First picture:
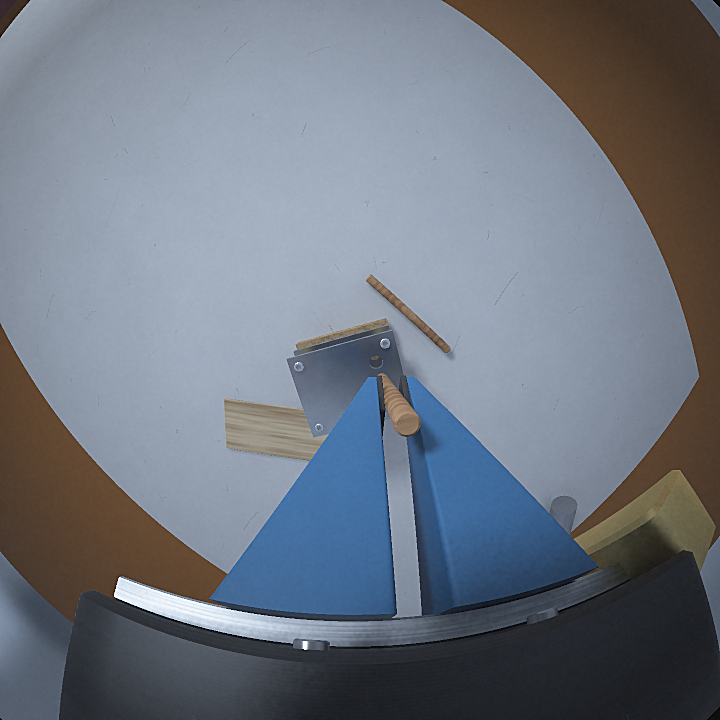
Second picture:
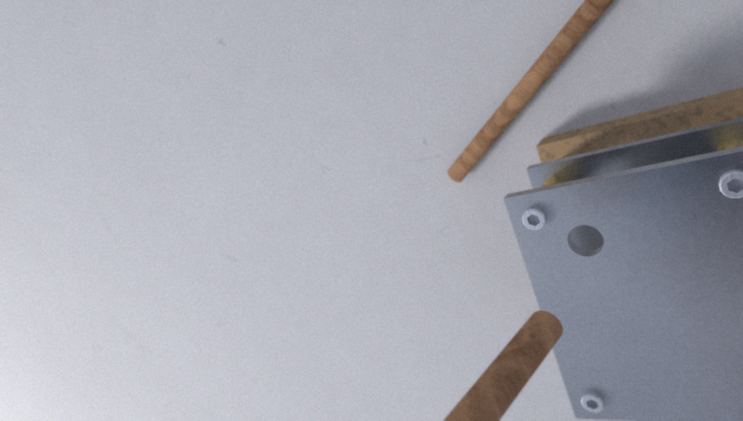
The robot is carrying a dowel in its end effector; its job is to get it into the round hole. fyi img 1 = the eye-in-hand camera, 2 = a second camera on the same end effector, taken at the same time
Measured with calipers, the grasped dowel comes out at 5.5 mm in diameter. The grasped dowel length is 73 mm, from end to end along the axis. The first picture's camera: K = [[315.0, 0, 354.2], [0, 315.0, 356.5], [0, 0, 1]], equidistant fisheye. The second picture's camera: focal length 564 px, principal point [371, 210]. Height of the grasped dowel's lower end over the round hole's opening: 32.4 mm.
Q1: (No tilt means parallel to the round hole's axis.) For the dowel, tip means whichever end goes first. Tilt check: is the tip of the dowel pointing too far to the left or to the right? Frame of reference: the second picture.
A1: right

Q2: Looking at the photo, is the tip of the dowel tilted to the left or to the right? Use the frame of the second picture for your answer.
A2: To the right.

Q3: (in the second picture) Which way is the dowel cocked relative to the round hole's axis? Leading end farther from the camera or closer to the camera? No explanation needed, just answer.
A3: Closer

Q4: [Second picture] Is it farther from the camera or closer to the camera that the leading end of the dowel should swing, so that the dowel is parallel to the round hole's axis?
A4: Farther

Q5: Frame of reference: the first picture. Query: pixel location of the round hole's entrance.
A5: [376, 362]

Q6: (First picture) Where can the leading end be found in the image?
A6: [381, 379]

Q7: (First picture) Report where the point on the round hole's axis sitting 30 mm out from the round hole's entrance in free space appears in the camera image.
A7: [380, 379]

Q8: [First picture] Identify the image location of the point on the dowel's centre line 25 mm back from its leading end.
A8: [386, 388]

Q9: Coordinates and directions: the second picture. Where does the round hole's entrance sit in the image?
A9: [585, 240]

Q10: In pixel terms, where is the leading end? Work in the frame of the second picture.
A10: [547, 323]

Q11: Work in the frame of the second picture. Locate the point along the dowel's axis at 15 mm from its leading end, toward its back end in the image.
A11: [505, 377]

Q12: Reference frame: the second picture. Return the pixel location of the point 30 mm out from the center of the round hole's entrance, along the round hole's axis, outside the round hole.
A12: [554, 317]

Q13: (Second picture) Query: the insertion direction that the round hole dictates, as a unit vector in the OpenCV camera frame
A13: [0.47, -0.38, 0.80]

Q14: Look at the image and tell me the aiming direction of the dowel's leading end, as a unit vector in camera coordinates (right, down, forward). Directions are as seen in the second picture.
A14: [0.62, -0.38, 0.69]

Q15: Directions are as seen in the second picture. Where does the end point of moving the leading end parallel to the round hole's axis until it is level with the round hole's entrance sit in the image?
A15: [582, 239]

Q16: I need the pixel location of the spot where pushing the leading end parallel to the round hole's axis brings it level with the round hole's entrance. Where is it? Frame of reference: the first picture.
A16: [376, 361]

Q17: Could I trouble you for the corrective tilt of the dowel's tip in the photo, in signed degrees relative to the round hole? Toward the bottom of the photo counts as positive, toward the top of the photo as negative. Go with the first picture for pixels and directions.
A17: -10°

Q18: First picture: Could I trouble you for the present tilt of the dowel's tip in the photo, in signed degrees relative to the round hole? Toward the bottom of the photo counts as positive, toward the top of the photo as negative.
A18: +10°
